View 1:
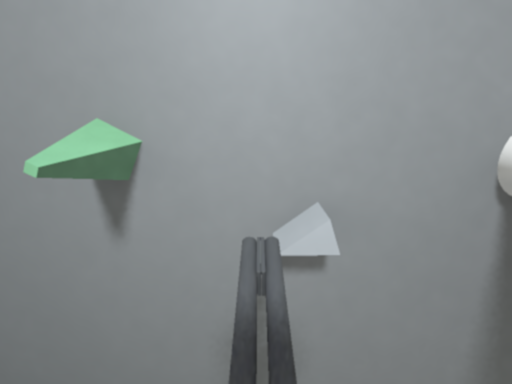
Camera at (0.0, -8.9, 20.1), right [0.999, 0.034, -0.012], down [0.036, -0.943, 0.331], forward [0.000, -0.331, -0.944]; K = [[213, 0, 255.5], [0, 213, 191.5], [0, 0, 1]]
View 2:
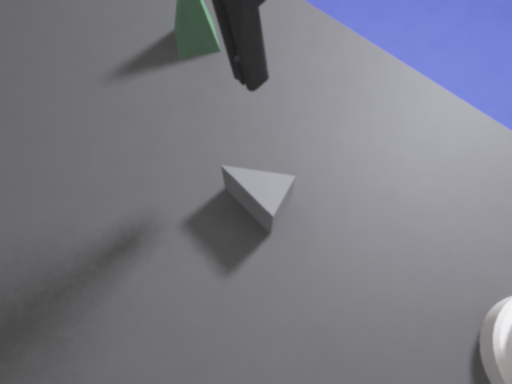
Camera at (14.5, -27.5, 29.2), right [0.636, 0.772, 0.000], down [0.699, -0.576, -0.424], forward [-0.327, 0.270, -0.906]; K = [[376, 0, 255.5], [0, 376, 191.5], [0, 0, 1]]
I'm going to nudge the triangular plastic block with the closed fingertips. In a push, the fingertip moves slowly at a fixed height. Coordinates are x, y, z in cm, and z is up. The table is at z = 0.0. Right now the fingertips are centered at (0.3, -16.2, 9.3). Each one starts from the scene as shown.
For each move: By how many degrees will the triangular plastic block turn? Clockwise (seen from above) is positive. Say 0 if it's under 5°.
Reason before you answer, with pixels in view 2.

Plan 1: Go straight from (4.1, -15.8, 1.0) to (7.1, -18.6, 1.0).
Center of mass: (262, 196)
Path: (283, 167) to (282, 212)
Looking along the push, its line passes 1.7 cm left of the center of mass.
Pushing on the left turns it clockwise.
Answer: 55

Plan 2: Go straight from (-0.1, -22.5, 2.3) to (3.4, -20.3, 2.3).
Center of mass: (262, 196)
Path: (188, 171) to (236, 186)
The line of the push goes through the center of mass.
The fingertip meets that side 62° from head-on, so it slides along it, and the force ends up left of the center of mass.
That turns it clockwise.
Answer: 21

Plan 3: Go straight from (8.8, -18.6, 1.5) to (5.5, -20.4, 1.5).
Center of mass: (262, 196)
Path: (297, 225) to (253, 209)
Looking along the push, its line passes 1.1 cm left of the center of mass.
Pushing on the left turns it clockwise.
Answer: 43
